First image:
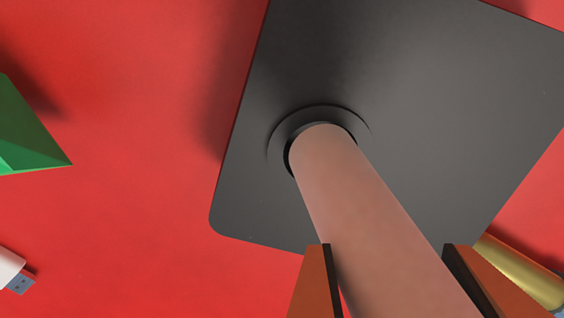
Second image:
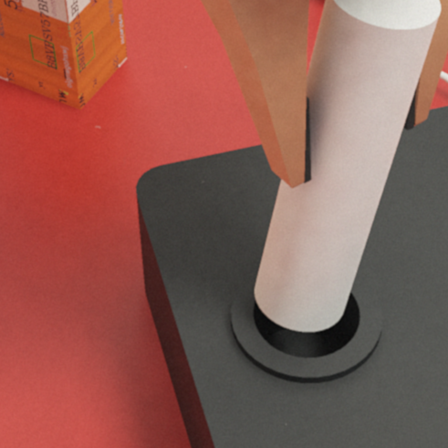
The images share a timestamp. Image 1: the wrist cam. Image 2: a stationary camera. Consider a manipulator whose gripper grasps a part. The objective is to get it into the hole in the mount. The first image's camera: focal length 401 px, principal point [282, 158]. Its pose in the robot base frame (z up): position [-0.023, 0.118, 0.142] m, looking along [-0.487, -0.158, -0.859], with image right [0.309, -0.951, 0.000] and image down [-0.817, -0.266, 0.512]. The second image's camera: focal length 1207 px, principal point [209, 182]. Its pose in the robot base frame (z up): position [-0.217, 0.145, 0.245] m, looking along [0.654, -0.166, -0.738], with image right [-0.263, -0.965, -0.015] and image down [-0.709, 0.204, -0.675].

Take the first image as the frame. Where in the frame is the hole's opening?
[320, 155]

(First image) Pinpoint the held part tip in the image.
[321, 154]

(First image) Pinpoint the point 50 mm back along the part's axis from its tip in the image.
[397, 290]

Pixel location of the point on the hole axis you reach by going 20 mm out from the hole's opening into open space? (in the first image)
[327, 195]

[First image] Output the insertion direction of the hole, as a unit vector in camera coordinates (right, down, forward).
[0.00, -0.51, 0.86]

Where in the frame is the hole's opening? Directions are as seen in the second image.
[306, 313]

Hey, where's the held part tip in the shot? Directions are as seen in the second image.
[299, 296]

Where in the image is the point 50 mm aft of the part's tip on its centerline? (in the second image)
[352, 109]

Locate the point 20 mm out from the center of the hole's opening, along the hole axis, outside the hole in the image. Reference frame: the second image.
[310, 253]

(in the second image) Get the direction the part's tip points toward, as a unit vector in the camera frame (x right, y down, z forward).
[-0.14, 0.74, 0.65]

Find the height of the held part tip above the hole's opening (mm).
3.2 mm

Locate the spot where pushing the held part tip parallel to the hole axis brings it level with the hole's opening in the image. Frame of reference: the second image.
[299, 306]

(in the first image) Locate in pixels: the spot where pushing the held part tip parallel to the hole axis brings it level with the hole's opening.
[320, 148]

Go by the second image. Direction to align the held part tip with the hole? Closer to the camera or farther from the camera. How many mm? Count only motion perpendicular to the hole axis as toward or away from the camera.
Closer, 1.7 mm

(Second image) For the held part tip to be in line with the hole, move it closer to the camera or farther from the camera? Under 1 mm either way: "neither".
Closer

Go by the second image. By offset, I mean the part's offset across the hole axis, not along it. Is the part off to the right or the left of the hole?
It's off to the left.

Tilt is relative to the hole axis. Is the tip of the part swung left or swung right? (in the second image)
It's swung left.

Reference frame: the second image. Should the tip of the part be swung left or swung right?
It should be swung right.

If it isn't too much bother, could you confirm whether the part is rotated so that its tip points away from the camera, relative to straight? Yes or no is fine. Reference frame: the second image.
No

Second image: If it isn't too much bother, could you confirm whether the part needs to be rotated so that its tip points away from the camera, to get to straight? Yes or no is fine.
Yes
